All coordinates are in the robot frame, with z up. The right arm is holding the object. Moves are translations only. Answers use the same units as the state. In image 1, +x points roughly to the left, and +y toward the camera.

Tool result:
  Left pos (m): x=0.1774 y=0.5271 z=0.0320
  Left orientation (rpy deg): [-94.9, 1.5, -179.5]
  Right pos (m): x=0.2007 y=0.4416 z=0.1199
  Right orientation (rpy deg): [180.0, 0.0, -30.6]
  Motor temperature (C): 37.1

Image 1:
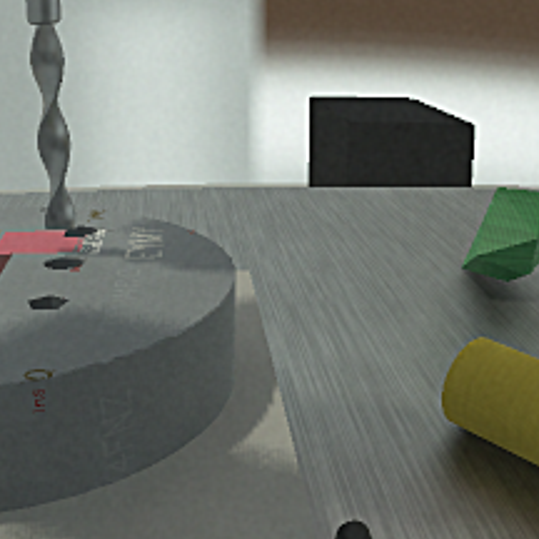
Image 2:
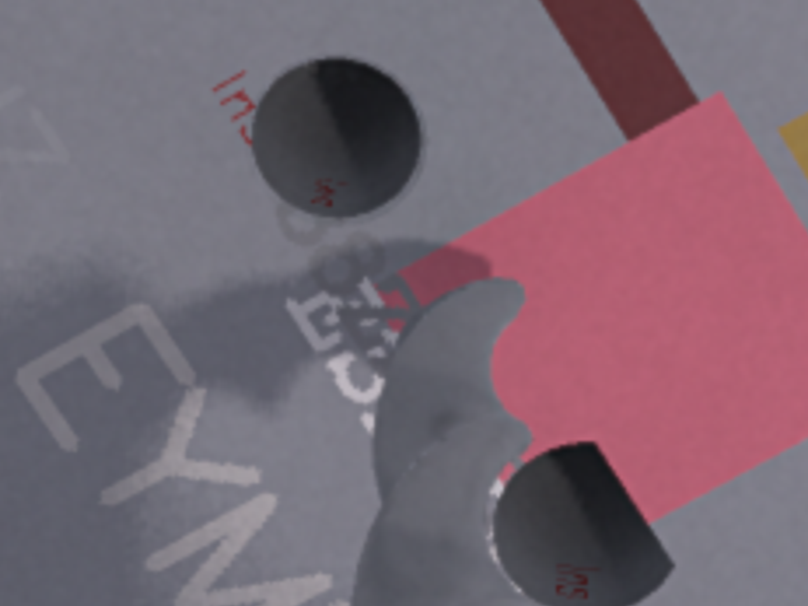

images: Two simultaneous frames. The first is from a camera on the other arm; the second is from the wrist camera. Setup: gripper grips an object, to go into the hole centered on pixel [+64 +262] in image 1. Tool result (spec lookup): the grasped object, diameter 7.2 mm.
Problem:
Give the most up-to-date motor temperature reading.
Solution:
37.1 C
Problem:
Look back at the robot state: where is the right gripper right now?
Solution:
x=0.2007 y=0.4416 z=0.1199
